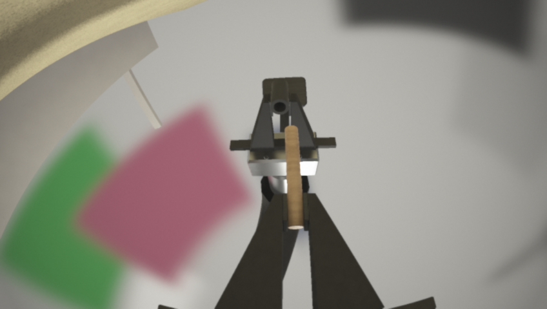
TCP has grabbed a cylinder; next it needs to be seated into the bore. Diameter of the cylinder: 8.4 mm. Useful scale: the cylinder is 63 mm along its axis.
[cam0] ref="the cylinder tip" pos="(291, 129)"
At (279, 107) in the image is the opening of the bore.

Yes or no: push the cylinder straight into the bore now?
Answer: No. Tilt the cylinder's back end 11.6 degrees towards the camera, pivoting on its leading end. Shift the cylinder 7 mm left and 1 mm away from the camera. Then slide it straight in.
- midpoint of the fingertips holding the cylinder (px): (294, 198)
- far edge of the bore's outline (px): (280, 112)
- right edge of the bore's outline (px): (286, 107)
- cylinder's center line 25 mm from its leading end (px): (293, 163)
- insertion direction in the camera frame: [0.02, -0.72, 0.69]
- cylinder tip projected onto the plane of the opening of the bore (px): (289, 106)
